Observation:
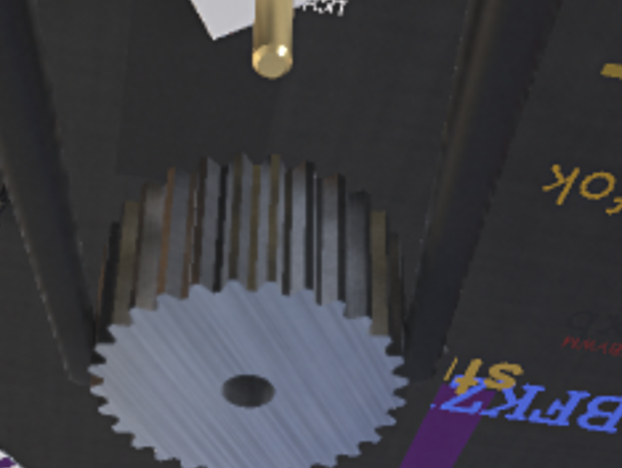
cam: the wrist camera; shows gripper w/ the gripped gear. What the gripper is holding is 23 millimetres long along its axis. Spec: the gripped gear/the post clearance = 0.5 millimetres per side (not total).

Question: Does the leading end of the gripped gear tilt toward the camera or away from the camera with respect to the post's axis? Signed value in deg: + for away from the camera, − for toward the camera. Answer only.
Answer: 0
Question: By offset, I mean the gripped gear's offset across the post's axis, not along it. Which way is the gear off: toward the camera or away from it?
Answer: Away from the camera, 1.3 mm.
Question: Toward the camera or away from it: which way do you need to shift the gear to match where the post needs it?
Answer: Toward
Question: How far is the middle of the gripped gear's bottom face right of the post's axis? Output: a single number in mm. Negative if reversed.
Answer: -1.8
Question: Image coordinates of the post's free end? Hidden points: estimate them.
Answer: (272, 65)
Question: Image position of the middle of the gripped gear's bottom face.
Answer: (253, 271)
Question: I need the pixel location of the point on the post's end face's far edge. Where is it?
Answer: (271, 77)
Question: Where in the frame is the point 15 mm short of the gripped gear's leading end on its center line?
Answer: (249, 349)
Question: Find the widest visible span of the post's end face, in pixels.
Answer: 29
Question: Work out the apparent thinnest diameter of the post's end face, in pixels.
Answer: 24
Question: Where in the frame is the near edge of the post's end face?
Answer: (272, 52)
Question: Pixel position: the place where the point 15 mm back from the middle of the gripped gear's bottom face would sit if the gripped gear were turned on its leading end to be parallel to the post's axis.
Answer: (250, 349)
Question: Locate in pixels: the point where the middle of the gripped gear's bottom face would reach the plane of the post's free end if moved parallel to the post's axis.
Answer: (261, 71)
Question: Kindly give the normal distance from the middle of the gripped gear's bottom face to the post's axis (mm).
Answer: 2.2
